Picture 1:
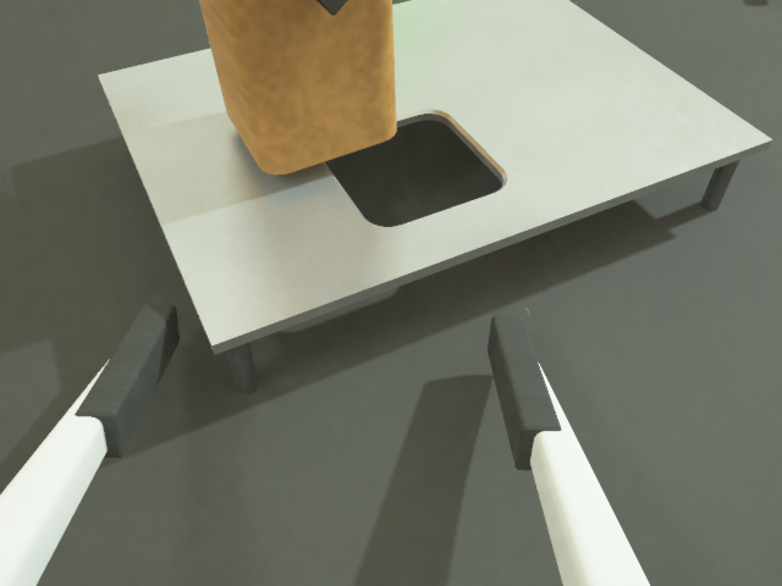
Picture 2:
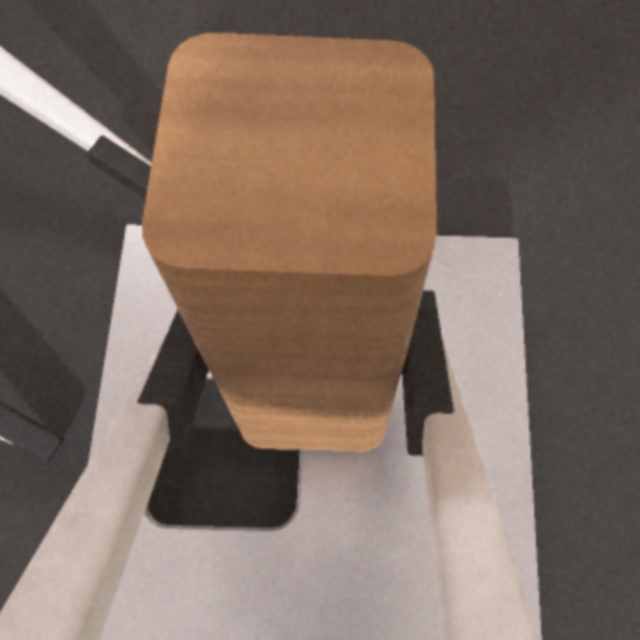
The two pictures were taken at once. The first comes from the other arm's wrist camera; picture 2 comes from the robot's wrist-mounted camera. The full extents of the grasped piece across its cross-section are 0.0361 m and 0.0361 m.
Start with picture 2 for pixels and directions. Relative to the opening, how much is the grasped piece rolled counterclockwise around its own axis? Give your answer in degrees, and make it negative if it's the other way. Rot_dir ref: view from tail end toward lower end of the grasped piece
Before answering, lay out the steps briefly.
Across its lower end, its midline runs from (245, 376) to (386, 381)
Matched to the opening, that would run from (245, 376) to (386, 380)
So it's rolled about 0°
Answer: 0
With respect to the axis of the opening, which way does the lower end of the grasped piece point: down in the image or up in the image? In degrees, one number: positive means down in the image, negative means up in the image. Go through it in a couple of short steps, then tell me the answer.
Lower end at (316, 378)
50 mm back along its center line: (309, 304)
If it were straight, that would be at (307, 313)
The difference has a component of 8.9 px up in the image
At about 4.84 px/mm, that's 8.9 / 4.84 = 1.8 mm
Its tail end leans asin(1.8 / 50) = 2° that way, so its lower end points down in the image
Answer: 2
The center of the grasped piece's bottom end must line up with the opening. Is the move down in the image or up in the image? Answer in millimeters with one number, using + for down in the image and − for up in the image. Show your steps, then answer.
Lower end at (316, 378), opening at (226, 448)
Gap along the axis ≈ 5.0 mm
Pushed straight in, it lands at (316, 383)
Its miss has a component of 66.1 px up in the image
Scale that way ≈ 3.89 px/mm
Offset = 66.1 / 3.89 = 17.0 mm
Answer: 17.0
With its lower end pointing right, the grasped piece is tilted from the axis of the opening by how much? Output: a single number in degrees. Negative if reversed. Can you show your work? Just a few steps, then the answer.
Lower end at (316, 378)
50 mm back along its center line: (309, 304)
If it were straight, that would be at (307, 313)
The difference has a component of 1.6 px right
At about 5.14 px/mm, that's 1.6 / 5.14 = 0.3 mm
Its tail end leans asin(0.3 / 50) = 0° that way
Answer: 0
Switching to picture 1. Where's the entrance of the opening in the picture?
(410, 162)
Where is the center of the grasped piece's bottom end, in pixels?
(309, 118)
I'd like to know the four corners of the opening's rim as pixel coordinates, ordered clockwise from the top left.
(312, 143), (438, 106), (514, 183), (375, 230)
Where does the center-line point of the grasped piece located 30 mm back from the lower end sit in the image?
(293, 4)
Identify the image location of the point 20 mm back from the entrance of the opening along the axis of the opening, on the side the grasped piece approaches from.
(411, 91)
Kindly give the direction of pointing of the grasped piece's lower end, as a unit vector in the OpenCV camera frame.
[0.04, 0.66, 0.75]
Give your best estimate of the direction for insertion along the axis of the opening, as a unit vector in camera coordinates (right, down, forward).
[0.00, 0.67, 0.75]
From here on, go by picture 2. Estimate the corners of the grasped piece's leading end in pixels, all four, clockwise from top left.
(251, 310), (387, 315), (385, 452), (238, 447)
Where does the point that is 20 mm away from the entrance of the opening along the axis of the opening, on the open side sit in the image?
(213, 434)
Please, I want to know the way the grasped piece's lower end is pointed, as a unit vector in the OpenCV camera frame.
[-0.04, 0.42, 0.91]
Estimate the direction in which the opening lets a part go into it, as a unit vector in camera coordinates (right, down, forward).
[-0.03, 0.38, 0.92]
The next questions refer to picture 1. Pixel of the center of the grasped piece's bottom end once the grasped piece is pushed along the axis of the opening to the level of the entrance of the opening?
(311, 135)
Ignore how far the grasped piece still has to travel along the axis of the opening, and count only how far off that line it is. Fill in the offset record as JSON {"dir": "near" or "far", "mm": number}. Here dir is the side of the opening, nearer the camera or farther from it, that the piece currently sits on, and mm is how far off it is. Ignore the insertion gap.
{"dir": "far", "mm": 13.1}
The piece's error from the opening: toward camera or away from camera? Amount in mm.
Away from camera, 13.1 mm.
